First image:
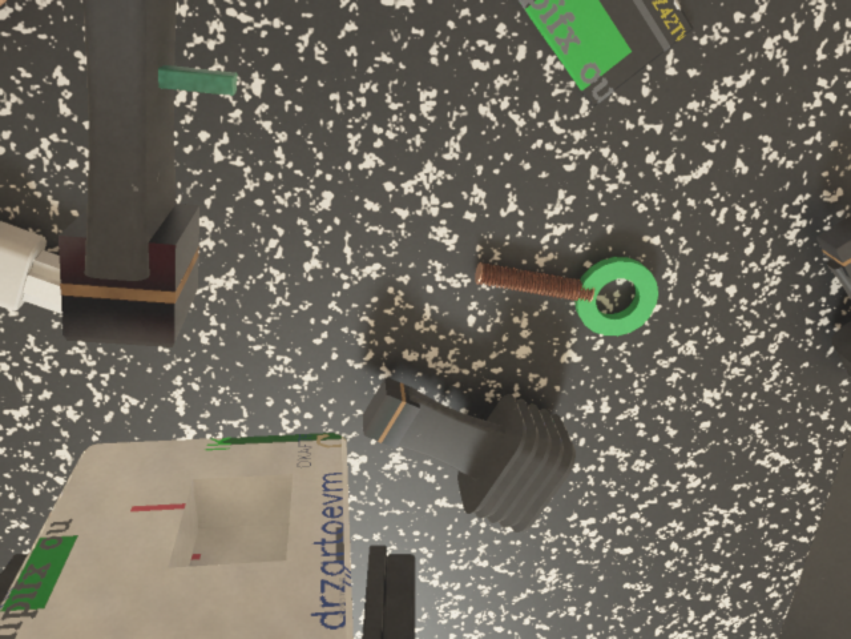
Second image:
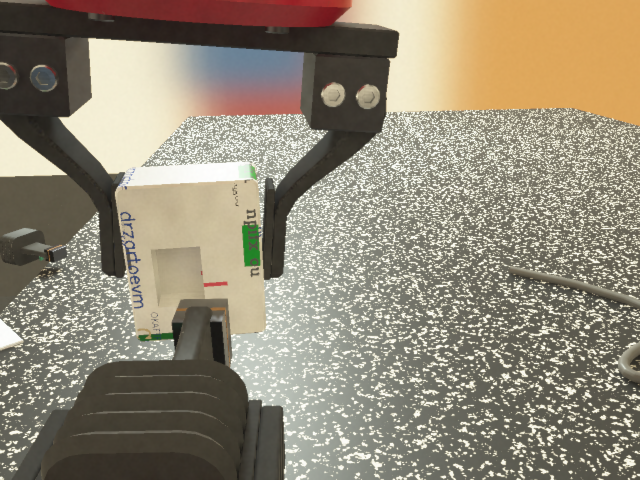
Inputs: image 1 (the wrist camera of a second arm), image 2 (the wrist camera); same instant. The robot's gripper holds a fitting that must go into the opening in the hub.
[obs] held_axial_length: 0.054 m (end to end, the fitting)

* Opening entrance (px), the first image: (235, 516)
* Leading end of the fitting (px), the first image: (136, 316)
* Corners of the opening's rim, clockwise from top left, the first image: (192, 479), (292, 474), (286, 560), (167, 567)
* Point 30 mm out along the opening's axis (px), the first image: (210, 255)
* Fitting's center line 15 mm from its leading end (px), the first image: (135, 166)
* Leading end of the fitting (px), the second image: (207, 326)
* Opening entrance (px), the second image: (178, 277)
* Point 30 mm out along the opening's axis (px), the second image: (167, 343)
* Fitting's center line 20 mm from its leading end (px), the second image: (190, 383)
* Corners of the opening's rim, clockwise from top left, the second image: (150, 249), (199, 246), (205, 303), (158, 307)
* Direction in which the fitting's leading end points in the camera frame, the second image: [0.00, -0.38, 0.92]
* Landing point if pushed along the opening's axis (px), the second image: (210, 276)
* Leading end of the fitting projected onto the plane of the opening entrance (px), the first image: (163, 519)
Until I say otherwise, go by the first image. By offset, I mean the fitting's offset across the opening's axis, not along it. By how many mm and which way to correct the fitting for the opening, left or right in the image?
8 mm right
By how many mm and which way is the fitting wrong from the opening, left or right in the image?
8 mm left
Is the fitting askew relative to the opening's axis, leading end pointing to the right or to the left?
Left
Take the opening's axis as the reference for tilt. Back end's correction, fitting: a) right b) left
b
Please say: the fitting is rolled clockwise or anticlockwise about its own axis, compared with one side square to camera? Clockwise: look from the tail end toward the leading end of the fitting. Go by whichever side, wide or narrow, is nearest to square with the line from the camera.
Clockwise
